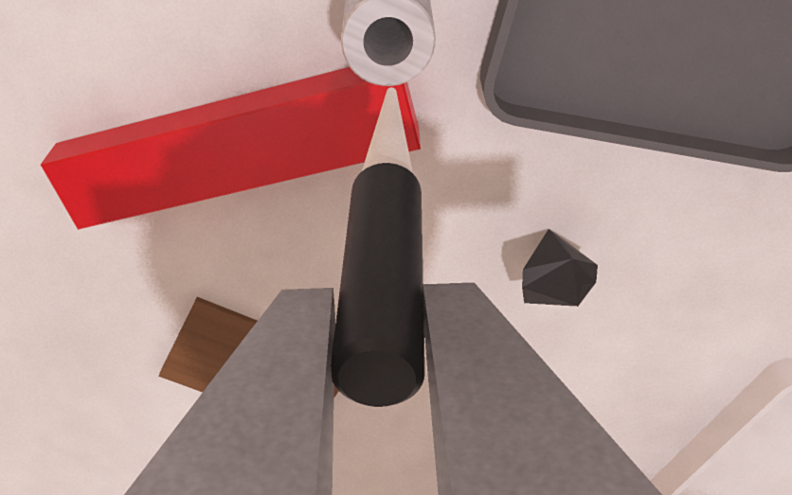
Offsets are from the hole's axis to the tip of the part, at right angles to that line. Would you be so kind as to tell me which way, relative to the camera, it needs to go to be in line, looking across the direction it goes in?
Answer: Toward the camera
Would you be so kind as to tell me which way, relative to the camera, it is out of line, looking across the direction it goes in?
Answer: Away from the camera
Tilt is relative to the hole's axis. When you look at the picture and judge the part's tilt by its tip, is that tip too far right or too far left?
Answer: The tip is too far right.
